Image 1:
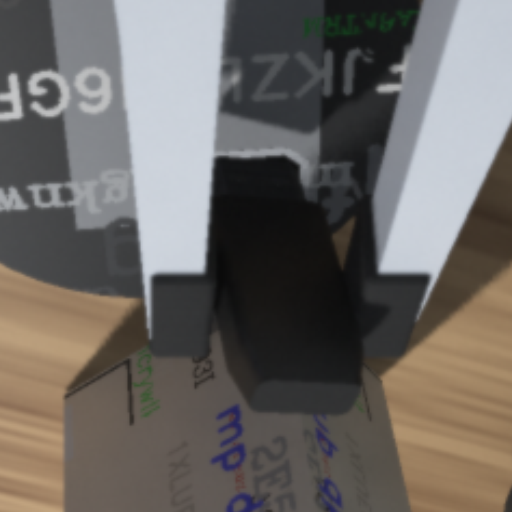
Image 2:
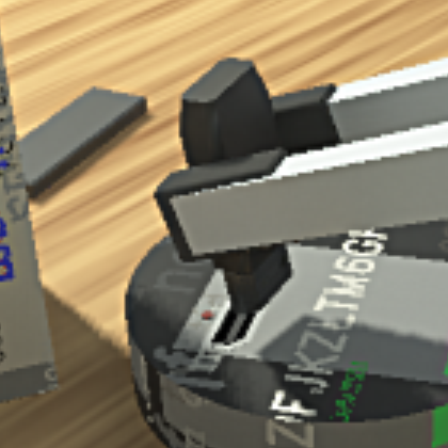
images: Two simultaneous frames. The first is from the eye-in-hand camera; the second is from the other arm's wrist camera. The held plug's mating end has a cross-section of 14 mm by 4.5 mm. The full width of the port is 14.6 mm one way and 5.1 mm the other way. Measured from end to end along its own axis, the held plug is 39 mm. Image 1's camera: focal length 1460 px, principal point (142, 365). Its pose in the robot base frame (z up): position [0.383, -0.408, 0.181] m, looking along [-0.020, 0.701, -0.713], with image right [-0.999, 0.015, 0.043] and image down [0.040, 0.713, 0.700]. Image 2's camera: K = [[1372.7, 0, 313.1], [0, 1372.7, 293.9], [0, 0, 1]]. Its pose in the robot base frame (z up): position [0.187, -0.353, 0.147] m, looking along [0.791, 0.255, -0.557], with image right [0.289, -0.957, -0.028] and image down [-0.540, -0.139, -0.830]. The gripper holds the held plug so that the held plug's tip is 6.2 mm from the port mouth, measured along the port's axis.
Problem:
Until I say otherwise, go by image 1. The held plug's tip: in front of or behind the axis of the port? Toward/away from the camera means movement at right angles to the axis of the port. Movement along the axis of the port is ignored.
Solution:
In front

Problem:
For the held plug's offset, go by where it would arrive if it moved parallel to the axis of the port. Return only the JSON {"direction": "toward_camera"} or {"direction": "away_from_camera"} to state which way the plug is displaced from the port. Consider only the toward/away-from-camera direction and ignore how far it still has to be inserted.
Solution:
{"direction": "toward_camera"}

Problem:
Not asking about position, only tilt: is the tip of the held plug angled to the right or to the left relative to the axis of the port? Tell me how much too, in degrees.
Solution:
3° left

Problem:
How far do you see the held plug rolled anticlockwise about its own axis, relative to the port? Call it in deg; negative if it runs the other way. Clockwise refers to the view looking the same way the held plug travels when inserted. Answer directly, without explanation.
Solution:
-16

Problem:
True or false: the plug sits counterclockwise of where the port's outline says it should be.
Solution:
False.

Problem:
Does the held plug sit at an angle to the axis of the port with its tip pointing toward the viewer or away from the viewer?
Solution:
Toward

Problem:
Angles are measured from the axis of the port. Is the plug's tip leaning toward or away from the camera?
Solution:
It's leaning toward the camera.
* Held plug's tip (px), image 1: (248, 169)
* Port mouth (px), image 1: (249, 171)
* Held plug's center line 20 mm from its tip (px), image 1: (275, 278)
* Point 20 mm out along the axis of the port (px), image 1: (263, 264)
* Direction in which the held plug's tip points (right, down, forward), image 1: [-0.13, -0.78, 0.62]
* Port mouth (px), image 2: (237, 320)
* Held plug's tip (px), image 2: (266, 290)
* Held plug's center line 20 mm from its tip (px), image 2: (242, 188)
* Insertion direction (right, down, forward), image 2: [0.03, 0.83, 0.56]
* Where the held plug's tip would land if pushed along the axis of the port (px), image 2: (268, 321)
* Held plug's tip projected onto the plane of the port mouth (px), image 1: (244, 141)

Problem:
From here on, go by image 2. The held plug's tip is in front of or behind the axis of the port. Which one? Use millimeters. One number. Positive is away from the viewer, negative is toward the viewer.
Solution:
-1.1

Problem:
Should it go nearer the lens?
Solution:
No

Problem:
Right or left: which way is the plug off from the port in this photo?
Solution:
It's off to the right.
